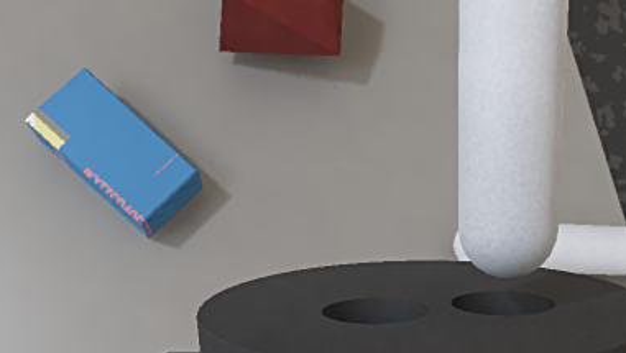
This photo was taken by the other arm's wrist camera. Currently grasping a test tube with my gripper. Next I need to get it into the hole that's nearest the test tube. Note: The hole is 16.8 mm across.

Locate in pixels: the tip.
[507, 276]

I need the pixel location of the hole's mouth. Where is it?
[502, 302]

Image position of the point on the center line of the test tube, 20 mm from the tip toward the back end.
[510, 141]

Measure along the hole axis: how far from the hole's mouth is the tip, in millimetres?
5.1 mm

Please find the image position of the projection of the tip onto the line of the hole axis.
[503, 271]

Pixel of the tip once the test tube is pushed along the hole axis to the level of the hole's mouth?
[506, 308]

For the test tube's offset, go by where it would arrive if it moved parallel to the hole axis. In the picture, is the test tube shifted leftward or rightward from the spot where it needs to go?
It's shifted rightward.

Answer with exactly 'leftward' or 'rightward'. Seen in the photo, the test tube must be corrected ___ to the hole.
leftward

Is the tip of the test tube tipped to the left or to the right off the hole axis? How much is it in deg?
0.1 deg right

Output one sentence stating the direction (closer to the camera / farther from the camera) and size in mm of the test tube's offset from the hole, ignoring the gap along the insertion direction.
The test tube is 3.8 mm closer to the camera.

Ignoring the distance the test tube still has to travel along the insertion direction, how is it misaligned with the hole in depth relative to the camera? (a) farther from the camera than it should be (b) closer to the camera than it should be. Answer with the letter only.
b
